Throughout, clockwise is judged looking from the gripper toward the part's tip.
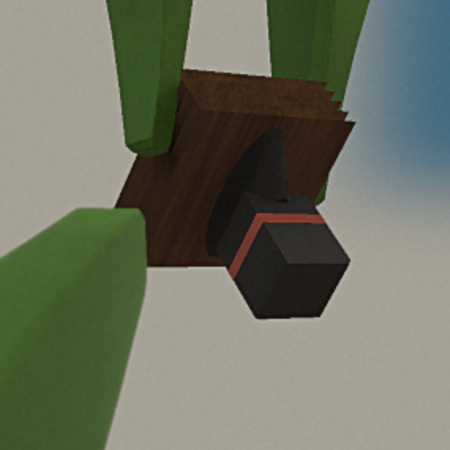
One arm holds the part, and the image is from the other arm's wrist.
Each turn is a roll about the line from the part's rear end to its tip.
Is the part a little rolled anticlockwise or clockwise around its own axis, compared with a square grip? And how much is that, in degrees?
clockwise, 16 degrees
